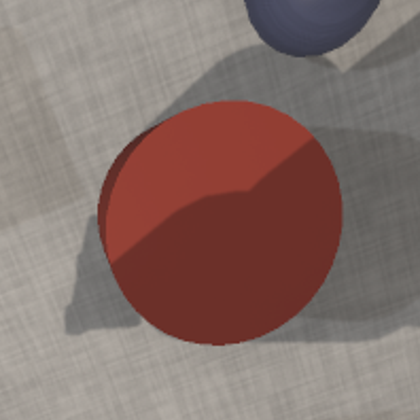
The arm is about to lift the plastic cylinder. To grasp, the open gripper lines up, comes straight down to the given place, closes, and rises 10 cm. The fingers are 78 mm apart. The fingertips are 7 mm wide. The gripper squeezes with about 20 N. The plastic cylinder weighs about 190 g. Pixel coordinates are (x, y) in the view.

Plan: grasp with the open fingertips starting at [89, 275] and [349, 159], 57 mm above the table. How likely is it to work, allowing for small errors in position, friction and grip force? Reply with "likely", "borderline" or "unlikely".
likely
